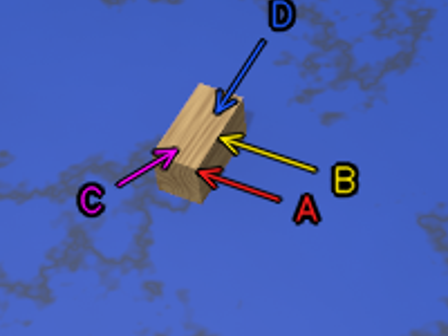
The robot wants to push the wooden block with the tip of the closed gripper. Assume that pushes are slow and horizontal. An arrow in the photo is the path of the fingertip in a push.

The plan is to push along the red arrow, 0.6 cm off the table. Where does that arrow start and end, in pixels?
From (278, 199) to (200, 172)

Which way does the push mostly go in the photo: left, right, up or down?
left

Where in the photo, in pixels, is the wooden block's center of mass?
(200, 143)

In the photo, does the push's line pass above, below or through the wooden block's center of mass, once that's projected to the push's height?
Below it

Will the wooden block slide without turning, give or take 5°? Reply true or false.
false
